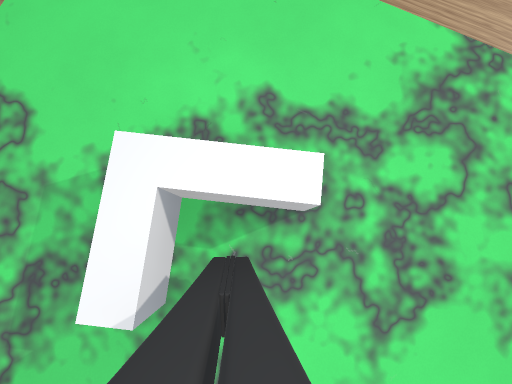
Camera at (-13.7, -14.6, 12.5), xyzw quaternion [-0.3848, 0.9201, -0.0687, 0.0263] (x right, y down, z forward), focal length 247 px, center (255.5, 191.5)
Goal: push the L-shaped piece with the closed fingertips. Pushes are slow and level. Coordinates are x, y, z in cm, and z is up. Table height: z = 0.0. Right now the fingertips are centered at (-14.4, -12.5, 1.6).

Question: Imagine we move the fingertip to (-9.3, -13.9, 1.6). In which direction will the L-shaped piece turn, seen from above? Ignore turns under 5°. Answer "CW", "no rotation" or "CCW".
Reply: CCW

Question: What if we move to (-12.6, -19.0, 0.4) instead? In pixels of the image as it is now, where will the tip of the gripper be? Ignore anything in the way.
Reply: (302, 151)

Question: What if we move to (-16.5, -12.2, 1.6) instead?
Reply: (260, 318)

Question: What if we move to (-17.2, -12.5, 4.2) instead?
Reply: (287, 356)
